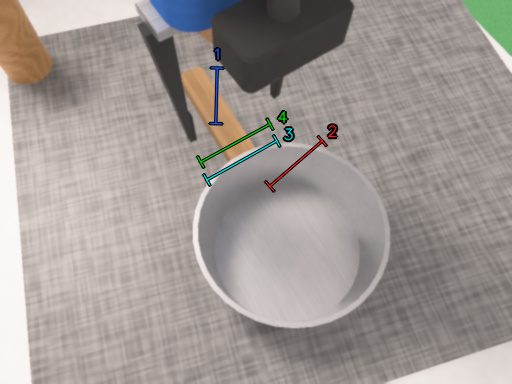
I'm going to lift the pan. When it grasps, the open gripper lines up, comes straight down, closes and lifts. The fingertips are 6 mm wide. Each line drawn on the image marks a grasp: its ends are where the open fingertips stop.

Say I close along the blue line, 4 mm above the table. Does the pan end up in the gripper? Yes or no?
No
